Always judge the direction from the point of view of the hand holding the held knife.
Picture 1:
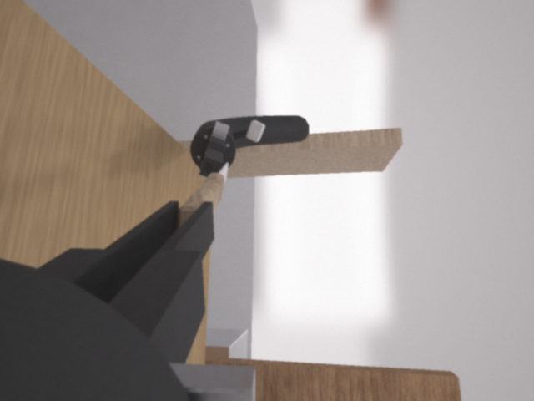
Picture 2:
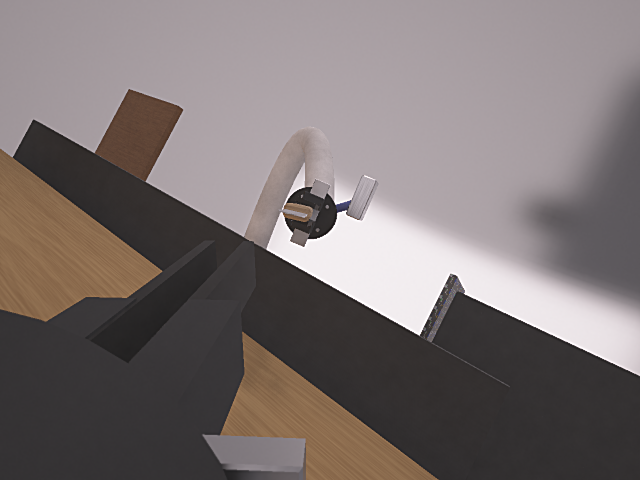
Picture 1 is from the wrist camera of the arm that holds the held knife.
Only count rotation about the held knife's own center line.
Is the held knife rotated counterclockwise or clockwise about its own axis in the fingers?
Clockwise
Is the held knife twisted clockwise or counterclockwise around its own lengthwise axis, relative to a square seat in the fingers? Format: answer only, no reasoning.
Clockwise
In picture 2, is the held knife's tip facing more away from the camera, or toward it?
Toward
